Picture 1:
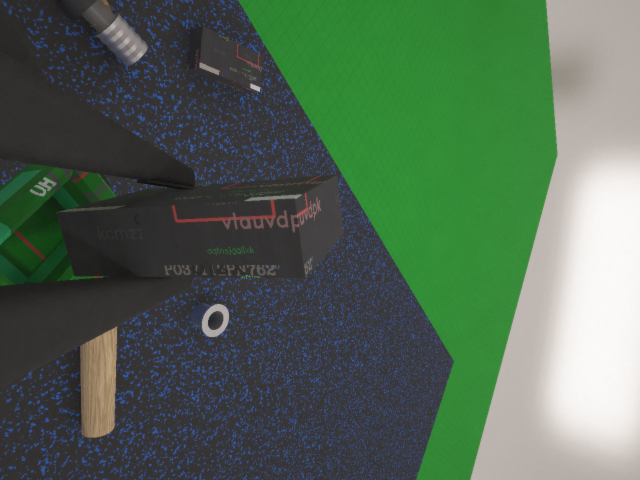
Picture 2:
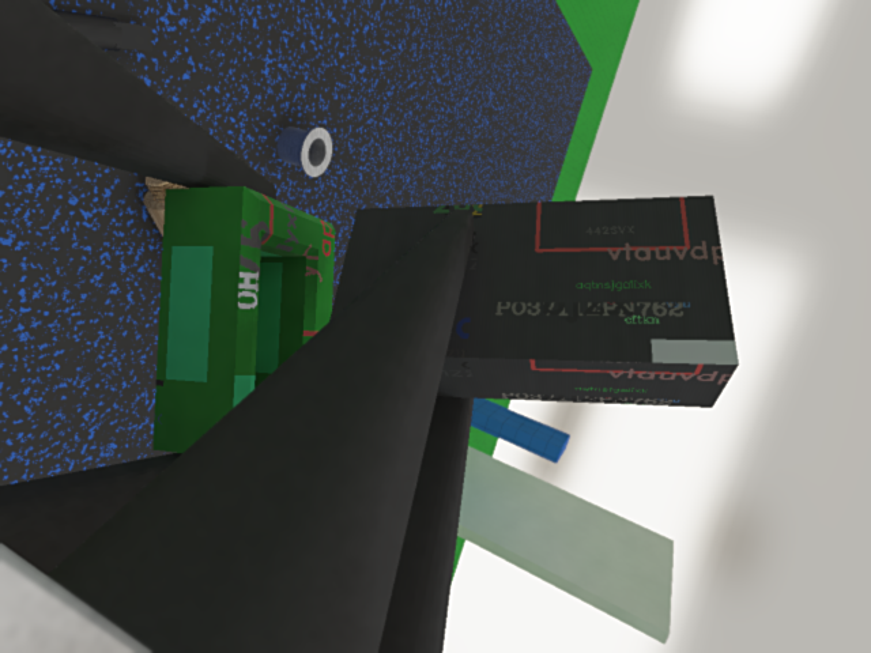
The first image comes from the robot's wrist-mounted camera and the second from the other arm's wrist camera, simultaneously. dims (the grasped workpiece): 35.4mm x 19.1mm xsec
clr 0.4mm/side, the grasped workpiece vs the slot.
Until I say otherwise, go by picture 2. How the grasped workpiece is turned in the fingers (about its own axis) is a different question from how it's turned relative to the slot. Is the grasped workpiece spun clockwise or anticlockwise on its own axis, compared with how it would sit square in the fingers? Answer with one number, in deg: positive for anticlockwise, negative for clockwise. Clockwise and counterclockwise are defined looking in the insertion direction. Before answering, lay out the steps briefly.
Across its tip, its midline runs from (338, 374) to (369, 236)
Square in the fingers, that would run from (330, 360) to (375, 251)
So it's rolled about 17° anticlockwise
So: 17
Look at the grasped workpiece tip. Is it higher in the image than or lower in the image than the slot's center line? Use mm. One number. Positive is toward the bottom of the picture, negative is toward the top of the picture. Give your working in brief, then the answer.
Tip at (355, 300), slot at (288, 333)
Gap along the axis ≈ 13.5 mm
Pushed straight in, it lands at (299, 299)
Its miss has a component of 34.2 px toward the top of the picture
Scale that way ≈ 4.52 px/mm
Offset = 34.2 / 4.52 = 7.6 mm
So: -7.6
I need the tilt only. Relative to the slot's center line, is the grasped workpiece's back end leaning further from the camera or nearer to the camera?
Further
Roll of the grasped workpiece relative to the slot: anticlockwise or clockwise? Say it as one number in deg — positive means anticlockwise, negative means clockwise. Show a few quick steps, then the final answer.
Across its tip, its midline runs from (338, 374) to (369, 236)
Matched to the slot, that would run from (353, 381) to (356, 219)
So it's rolled about 28° clockwise
So: -28
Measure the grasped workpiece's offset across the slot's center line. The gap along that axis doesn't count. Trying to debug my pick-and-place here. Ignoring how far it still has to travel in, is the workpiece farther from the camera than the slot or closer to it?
Farther
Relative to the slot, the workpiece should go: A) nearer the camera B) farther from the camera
A
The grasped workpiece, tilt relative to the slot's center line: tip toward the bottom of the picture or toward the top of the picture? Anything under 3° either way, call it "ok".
ok
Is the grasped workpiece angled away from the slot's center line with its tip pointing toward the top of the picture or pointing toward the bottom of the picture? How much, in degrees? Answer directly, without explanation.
1° down
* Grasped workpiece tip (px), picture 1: (112, 228)
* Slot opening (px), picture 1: (59, 237)
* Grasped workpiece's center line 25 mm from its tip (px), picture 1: (176, 225)
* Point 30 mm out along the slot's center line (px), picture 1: (131, 234)
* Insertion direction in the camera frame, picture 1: [-0.93, 0.04, 0.37]
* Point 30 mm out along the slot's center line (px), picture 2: (420, 338)
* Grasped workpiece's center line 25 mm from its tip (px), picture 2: (467, 300)
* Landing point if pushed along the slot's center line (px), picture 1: (82, 230)
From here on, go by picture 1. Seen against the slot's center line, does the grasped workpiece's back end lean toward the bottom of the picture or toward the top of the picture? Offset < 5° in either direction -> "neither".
neither
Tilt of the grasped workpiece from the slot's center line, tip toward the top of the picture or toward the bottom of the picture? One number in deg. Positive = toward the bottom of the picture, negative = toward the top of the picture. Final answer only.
-1
